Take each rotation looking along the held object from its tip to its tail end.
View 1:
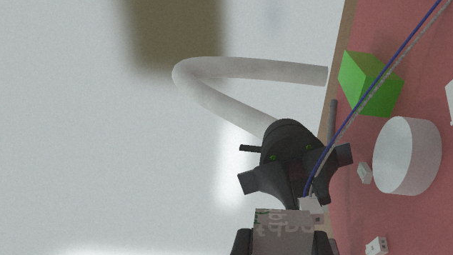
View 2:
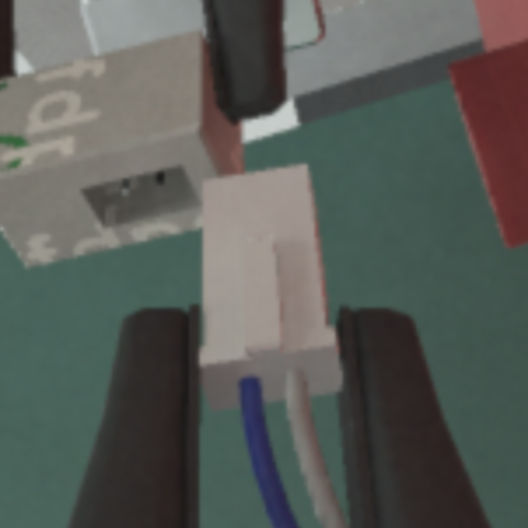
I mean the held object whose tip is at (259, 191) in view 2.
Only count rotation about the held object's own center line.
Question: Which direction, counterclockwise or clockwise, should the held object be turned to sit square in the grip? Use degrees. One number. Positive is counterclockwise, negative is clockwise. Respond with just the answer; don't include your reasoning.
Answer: 13.5
